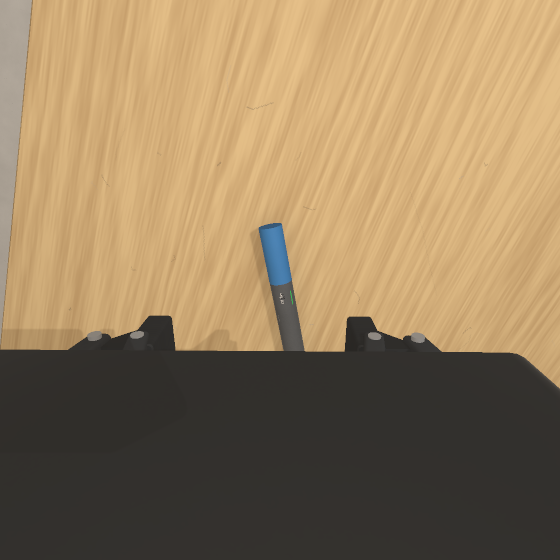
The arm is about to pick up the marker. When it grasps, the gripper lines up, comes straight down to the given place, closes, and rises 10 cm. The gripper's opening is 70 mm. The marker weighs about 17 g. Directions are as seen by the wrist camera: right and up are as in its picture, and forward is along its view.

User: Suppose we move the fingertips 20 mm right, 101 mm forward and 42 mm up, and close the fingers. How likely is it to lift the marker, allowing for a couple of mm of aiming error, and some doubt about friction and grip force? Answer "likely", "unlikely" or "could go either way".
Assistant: could go either way
